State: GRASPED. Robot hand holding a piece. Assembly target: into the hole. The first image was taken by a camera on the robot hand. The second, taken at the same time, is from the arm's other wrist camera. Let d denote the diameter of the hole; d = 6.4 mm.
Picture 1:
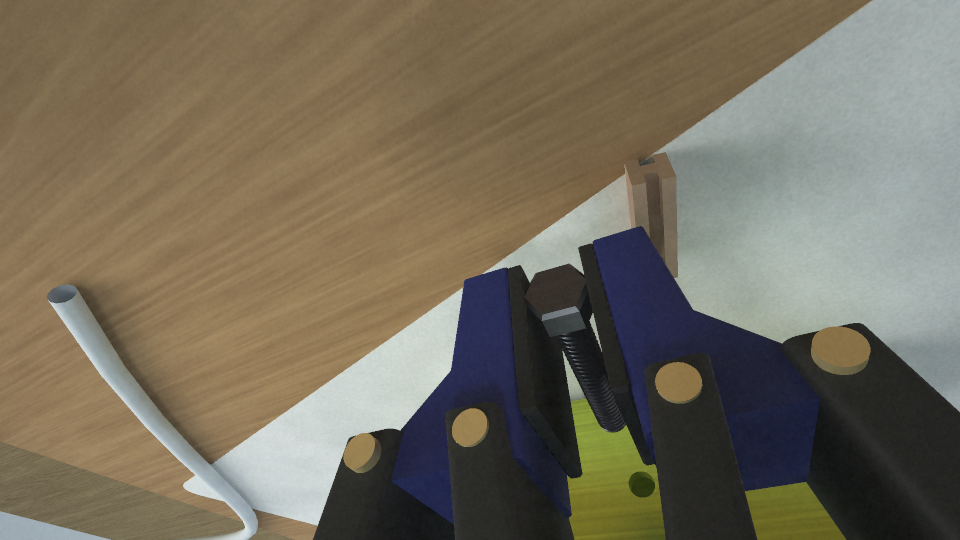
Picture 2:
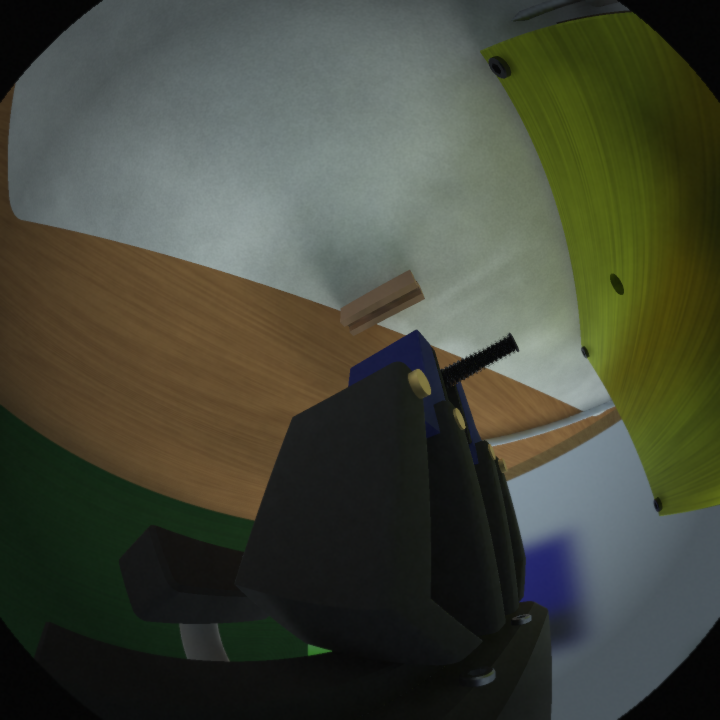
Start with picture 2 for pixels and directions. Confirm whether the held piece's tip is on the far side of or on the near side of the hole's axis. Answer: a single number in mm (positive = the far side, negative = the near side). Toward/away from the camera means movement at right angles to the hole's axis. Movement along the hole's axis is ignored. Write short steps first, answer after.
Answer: Picture 2: tip at (514, 341), hole at (616, 284)
Picture 1: tip at (612, 419), hole at (641, 484)
Let g be the gap along the axis, d the offset away from picture 2's camera, and s the offset downward in picture 2
s ≈ -0.8 mm
In picture 2 it looks 31.0 mm out along the axis: 0.88 g + 0.47 d = 31.0
In picture 1 it looks 0.3 mm across the axis (right is positive): -0.63 d - 0.77 s = 0.3
Solving: g = 35.0 mm, d = 0.5 mm
So: 0.5
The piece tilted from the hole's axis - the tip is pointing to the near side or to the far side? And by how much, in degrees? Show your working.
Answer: If it were straight, the piece would be seen about 86° from end-on
It's seen about 86° from end-on
Its back end leans 86 - 86 = 0°
So: 0°
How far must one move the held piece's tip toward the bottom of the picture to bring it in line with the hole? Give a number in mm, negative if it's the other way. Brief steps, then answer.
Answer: Tip at (514, 341), hole at (616, 284)
Gap along the axis ≈ 34.8 mm
Pushed straight in, it lands at (614, 282)
Its miss has a component of 3.1 px toward the top of the picture
Scale that way ≈ 3.77 px/mm
Offset = 3.1 / 3.77 = 0.8 mm
So: 0.8
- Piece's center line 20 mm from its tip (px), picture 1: (590, 370)
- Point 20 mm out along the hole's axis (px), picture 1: (626, 452)
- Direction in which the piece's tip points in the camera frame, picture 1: [0.37, 0.64, 0.67]
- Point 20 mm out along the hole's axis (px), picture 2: (562, 318)
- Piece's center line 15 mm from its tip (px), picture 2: (466, 367)
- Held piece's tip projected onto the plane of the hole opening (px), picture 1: (640, 480)
